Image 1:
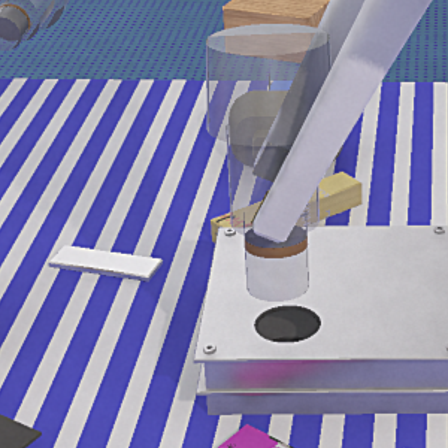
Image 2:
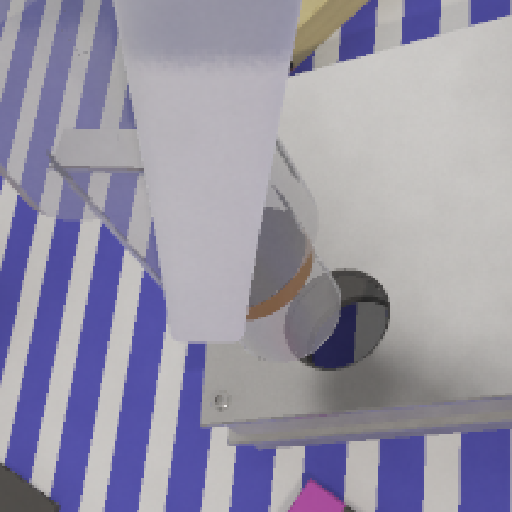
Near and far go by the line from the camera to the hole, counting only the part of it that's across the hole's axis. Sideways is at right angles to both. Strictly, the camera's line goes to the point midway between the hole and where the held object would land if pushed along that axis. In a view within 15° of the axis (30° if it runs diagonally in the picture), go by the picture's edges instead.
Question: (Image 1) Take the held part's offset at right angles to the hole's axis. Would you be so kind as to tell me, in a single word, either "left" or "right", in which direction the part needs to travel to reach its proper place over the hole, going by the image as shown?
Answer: right
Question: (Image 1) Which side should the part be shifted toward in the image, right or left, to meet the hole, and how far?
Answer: Right, 2.9 mm
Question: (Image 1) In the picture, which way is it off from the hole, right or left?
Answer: left
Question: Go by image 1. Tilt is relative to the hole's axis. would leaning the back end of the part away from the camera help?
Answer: no
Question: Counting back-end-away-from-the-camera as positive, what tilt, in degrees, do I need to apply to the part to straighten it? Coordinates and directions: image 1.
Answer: -7 degrees
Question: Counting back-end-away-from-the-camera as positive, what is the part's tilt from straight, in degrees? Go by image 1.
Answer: 7 degrees
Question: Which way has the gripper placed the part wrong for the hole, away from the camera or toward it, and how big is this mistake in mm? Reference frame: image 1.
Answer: Toward the camera, 8.3 mm.
